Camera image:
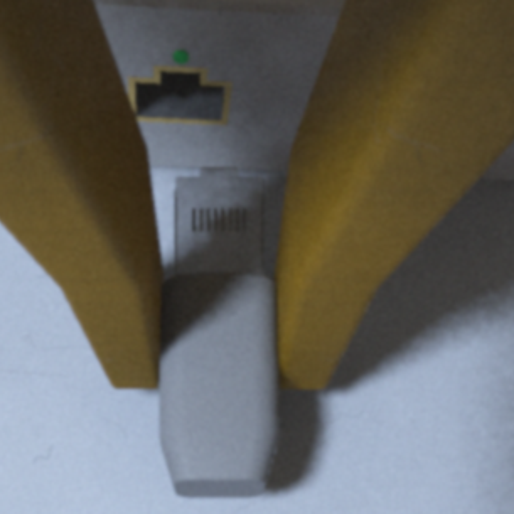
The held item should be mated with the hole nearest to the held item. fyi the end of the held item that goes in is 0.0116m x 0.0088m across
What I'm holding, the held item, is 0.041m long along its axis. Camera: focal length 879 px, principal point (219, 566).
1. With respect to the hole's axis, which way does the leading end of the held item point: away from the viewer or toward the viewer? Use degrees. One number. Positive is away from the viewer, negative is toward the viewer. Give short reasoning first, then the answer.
If it were straight, the held item would be seen about 57° from end-on
It's seen about 57° from end-on
Its rear end leans 57 - 57 = 0°
Answer: 0
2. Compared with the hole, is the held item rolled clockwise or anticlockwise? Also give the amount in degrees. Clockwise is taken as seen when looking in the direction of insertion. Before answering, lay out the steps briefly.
Across its leading end, its midline runs from (176, 190) to (262, 190)
Matched to the hole, that would run from (176, 189) to (261, 192)
So it's rolled about 4° anticlockwise
Answer: Anticlockwise, 4 deg
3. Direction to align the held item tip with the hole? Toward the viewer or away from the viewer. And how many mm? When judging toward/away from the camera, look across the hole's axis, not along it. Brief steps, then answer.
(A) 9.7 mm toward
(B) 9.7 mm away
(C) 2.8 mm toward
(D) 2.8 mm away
Leading end at (219, 190), hole at (179, 101)
Gap along the axis ≈ 11.1 mm
Pushed straight in, it lands at (219, 116)
Its miss has a component of 14.0 px away from the viewer
Scale that way ≈ 5.02 px/mm
Offset = 14.0 / 5.02 = 2.8 mm
Answer: C
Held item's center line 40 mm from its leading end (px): (219, 478)
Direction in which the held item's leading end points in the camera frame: [0.00, -0.99, 0.17]
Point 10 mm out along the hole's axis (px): (178, 169)
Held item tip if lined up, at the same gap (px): (178, 177)
